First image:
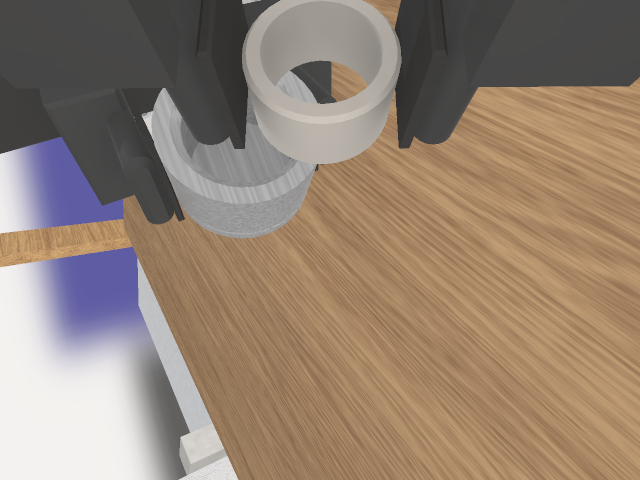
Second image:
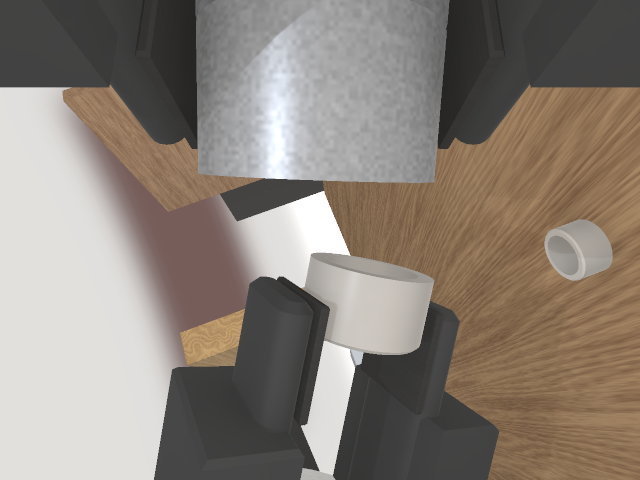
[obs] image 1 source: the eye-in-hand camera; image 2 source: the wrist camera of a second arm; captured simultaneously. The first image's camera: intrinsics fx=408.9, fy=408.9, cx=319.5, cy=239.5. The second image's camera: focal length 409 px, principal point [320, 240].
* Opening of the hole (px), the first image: [241, 124]
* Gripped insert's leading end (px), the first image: [321, 103]
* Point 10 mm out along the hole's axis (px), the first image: [240, 98]
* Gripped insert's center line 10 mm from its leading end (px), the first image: [321, 68]
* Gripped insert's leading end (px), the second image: [371, 266]
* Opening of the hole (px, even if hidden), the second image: [316, 177]
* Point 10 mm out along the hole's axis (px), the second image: [314, 234]
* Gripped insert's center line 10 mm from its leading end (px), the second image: [361, 312]
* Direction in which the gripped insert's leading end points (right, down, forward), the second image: [0.19, -0.98, -0.09]
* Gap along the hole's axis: 18.2 mm
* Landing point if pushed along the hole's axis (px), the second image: [376, 178]
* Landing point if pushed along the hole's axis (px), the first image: [308, 149]
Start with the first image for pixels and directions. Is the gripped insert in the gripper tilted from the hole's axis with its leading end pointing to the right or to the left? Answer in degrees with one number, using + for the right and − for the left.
10
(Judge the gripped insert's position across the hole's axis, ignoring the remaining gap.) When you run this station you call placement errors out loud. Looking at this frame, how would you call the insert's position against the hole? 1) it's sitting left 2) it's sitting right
2
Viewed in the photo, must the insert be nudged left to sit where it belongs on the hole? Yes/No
Yes
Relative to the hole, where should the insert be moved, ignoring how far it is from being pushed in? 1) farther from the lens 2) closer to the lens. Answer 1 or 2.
1
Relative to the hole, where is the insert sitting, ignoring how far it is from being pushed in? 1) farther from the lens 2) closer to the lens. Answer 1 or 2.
2
